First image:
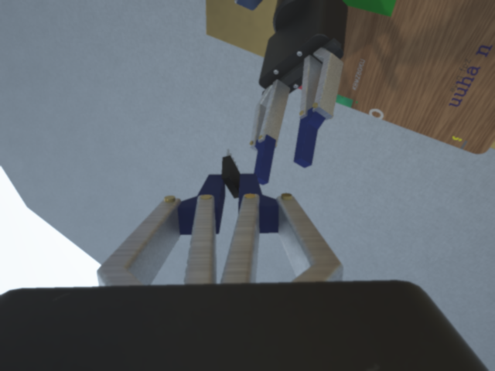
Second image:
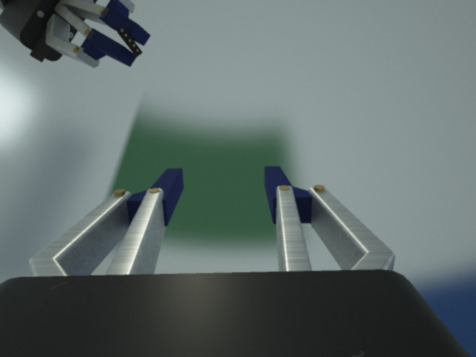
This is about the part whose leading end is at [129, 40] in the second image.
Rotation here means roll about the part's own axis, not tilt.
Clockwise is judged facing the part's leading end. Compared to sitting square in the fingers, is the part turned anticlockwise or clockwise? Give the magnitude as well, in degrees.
clockwise, 17.9 deg
